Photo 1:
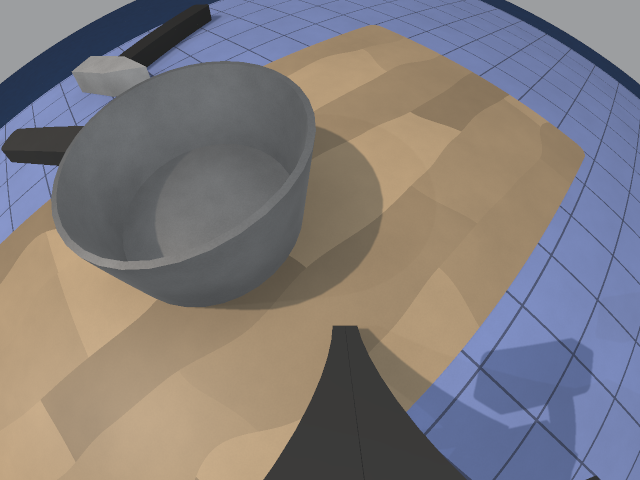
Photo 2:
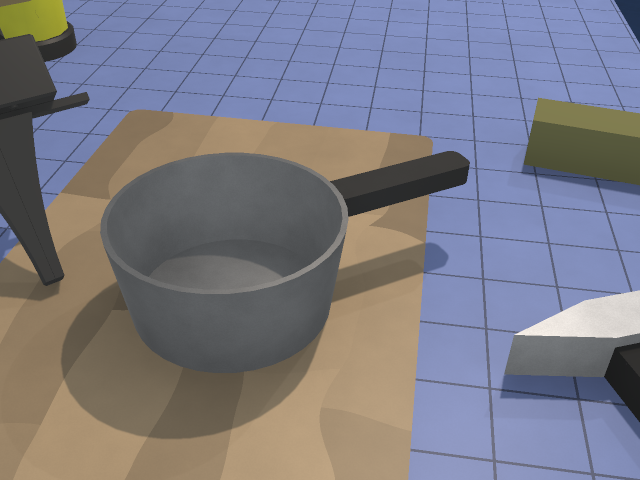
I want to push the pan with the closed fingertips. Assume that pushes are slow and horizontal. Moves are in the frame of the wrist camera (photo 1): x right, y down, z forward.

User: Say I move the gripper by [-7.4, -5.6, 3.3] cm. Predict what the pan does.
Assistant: It slides along with almost no turn.
